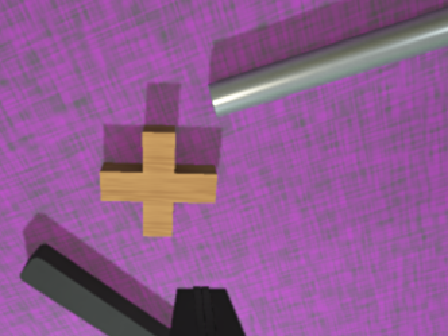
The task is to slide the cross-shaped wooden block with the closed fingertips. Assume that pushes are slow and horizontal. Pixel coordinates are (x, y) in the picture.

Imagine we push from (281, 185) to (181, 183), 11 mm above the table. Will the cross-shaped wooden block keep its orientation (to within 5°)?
Yes
